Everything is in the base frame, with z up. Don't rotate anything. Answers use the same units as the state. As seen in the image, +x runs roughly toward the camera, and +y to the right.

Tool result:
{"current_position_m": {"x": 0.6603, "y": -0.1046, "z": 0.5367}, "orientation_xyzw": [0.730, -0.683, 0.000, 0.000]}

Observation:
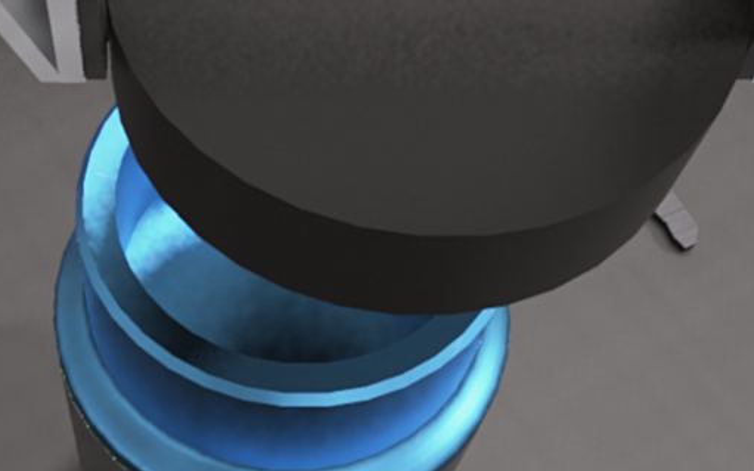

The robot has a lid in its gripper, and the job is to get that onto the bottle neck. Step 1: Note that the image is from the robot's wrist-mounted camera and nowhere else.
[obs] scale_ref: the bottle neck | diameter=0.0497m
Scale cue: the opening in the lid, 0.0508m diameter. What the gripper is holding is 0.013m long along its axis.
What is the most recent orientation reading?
[0.730, -0.683, 0.000, 0.000]
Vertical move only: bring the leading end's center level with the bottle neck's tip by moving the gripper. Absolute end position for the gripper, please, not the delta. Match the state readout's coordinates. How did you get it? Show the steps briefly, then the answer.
Now at {"x": 0.6603, "y": -0.1046, "z": 0.5367}
Move by {"x": 0.0000, "y": 0.0000, "z": -0.0238}
x: 0.6603 + 0.0000 = 0.6603
y: -0.1046 + 0.0000 = -0.1046
z: 0.5367 - 0.0238 = 0.5129
Answer: {"x": 0.6603, "y": -0.1046, "z": 0.5129}
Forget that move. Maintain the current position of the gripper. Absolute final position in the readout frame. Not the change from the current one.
{"x": 0.6603, "y": -0.1046, "z": 0.5367}
